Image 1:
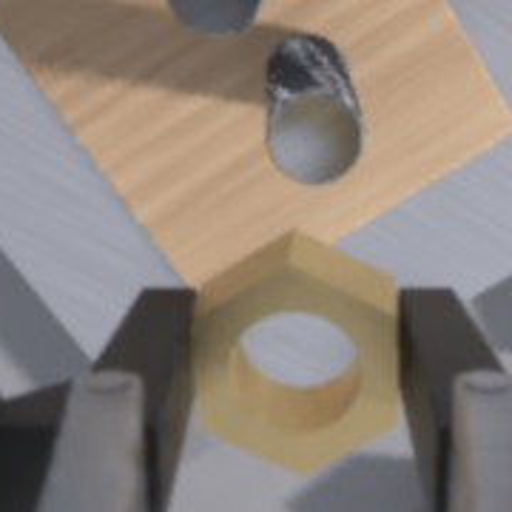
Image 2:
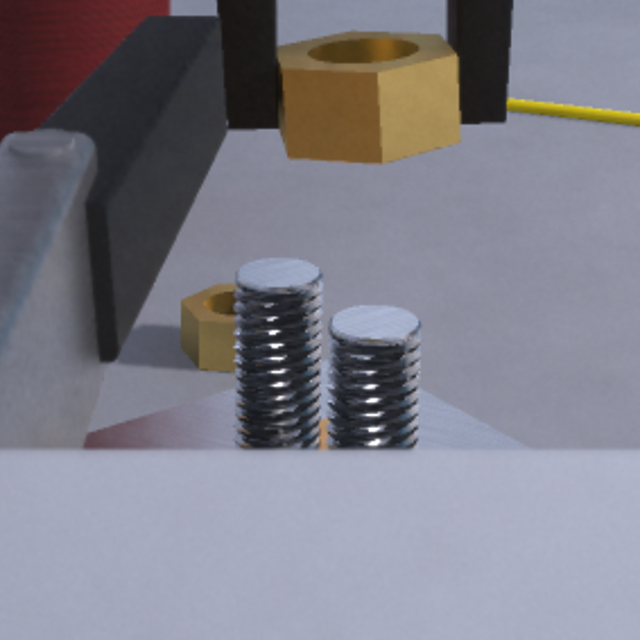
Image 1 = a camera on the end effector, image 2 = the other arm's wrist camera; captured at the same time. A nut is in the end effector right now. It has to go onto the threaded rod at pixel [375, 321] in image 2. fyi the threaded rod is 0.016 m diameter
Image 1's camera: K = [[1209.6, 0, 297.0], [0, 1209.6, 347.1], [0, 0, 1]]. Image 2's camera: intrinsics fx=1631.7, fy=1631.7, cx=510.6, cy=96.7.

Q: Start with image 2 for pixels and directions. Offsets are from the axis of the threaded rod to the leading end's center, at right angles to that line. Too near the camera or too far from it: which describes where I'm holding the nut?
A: Too near the camera.
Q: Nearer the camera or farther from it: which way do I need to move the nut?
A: Farther from it.
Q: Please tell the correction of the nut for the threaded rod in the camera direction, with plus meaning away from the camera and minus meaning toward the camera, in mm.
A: +16.5 mm
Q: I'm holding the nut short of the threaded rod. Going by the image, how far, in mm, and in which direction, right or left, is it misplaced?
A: 1.8 mm, left
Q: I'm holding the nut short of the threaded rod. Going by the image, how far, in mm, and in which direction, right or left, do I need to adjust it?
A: 1.8 mm, right
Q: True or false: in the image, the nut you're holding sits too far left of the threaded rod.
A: True
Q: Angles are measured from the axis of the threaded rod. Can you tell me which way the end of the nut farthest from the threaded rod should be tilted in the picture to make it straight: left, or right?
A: Right
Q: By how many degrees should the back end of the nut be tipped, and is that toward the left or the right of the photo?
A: 4°, toward the right.
